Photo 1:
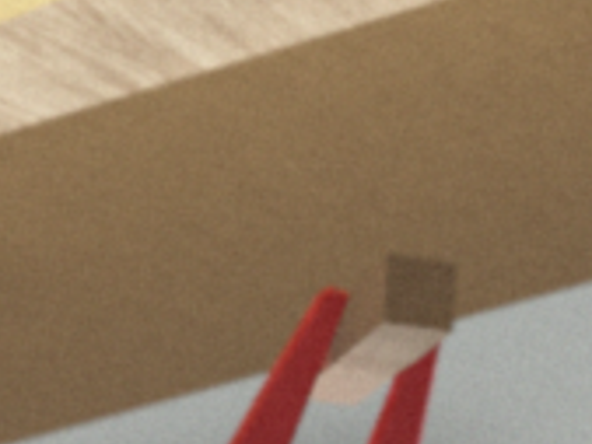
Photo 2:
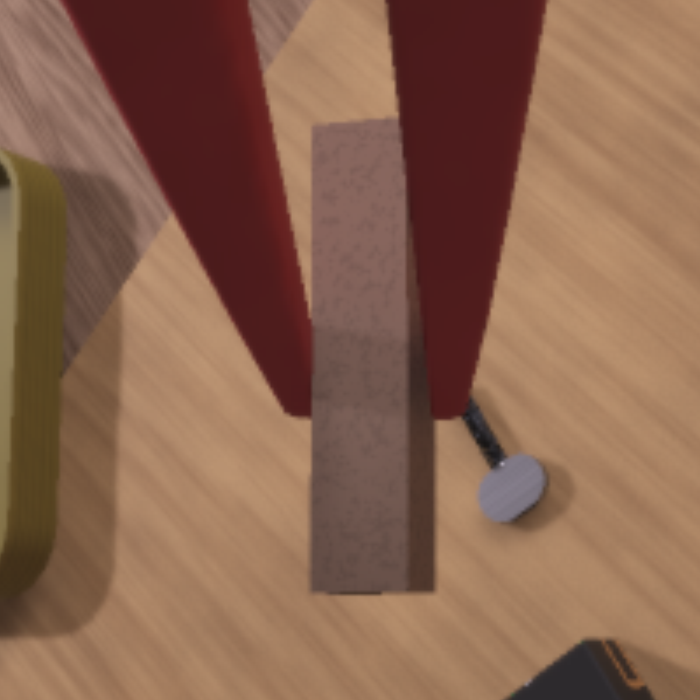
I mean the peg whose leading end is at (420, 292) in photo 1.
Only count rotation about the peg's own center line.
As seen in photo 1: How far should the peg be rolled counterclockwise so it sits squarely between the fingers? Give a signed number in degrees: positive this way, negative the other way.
-12
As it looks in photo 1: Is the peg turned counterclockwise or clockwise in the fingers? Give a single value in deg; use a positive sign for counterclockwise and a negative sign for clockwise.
12
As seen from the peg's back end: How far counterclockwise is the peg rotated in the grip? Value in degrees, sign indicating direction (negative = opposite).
-12
